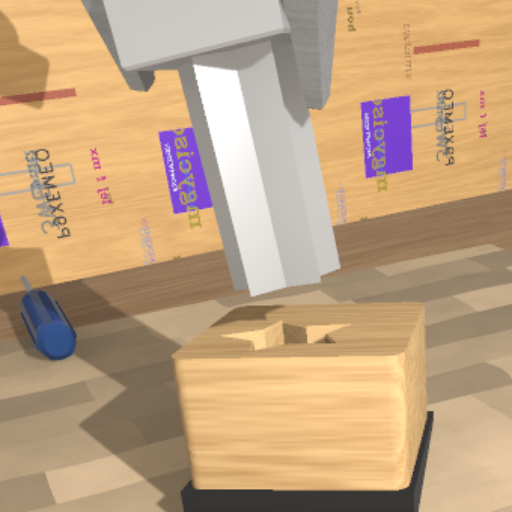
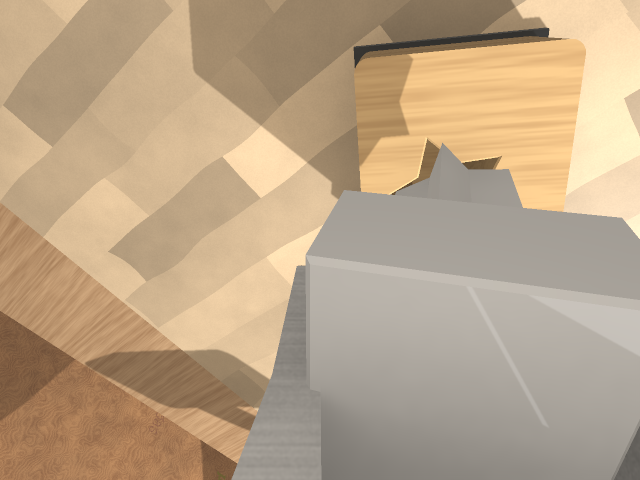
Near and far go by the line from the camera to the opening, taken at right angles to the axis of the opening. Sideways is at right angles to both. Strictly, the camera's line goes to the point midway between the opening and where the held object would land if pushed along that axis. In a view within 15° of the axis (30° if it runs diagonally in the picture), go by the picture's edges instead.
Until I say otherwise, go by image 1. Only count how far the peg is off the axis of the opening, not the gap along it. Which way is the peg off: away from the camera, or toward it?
away
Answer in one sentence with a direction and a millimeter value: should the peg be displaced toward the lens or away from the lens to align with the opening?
It should be displaced 5.1 mm toward the lens.
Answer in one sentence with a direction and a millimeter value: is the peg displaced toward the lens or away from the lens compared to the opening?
It is displaced 5.1 mm away from the lens.
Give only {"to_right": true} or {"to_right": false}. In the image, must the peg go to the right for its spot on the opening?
{"to_right": false}
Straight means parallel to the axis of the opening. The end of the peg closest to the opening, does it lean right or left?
It leans right.
